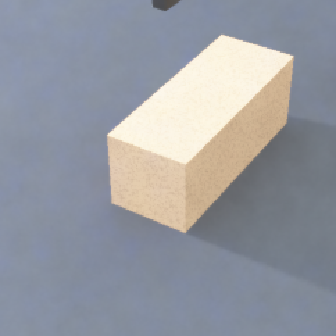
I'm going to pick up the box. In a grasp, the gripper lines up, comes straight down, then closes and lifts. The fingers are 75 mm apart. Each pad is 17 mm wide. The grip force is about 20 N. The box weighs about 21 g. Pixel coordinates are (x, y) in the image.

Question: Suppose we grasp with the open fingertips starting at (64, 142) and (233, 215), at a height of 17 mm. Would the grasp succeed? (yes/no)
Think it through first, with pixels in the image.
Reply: Way in: clear.
The fingers overlap it by 14 mm from their tips.
Width at the pads: 31 mm
Once gripped, the pads press on it head-on.
Weight: about 21 g
Center of mass: (204, 128), 37 mm horizontally from the middle of where it's gripped
The pads can hold that.
Answer: yes
